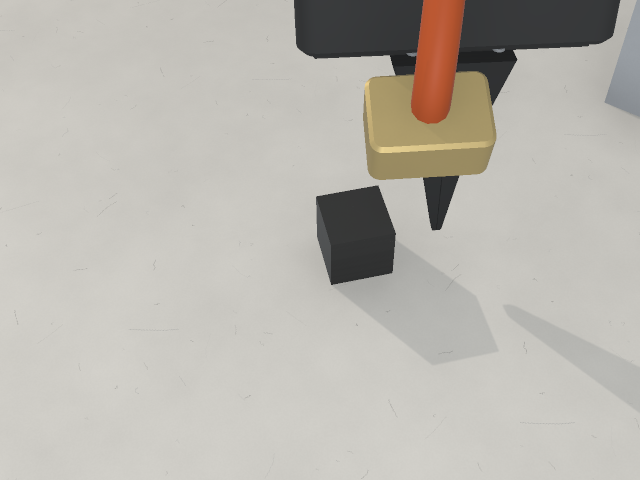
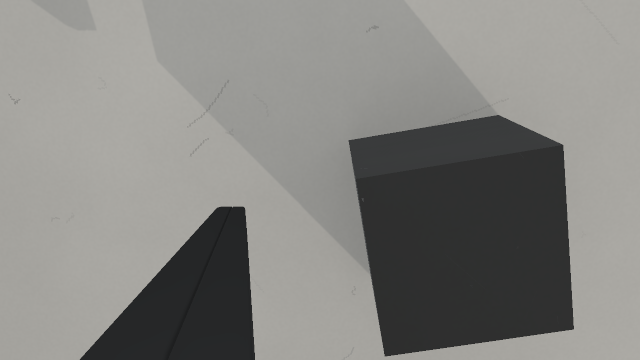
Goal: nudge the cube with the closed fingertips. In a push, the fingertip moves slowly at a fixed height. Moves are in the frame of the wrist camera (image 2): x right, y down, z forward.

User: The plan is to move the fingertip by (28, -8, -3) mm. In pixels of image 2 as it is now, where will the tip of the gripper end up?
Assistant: (401, 173)

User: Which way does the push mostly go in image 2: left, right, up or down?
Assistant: right

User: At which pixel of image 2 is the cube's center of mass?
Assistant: (447, 223)

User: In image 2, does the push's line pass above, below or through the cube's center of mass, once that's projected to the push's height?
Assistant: Above it

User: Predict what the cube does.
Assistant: It slides, and turns clockwise by about 20° (seen from above).
